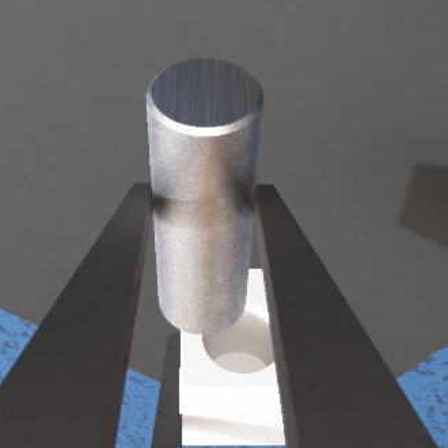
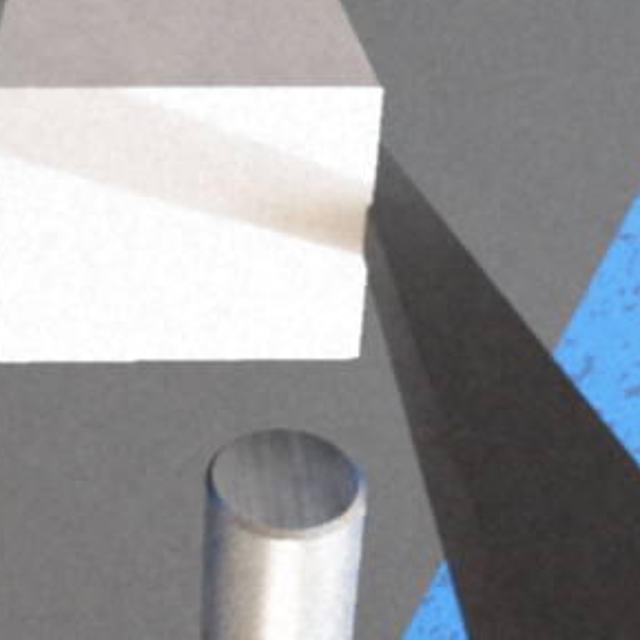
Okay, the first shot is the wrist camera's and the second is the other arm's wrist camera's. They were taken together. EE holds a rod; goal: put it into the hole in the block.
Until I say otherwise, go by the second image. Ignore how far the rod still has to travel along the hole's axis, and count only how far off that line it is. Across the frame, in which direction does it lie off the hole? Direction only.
right
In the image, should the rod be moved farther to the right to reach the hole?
No
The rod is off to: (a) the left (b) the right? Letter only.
b
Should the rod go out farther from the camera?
Yes
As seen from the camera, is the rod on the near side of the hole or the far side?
near
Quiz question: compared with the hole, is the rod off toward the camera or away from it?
Toward it
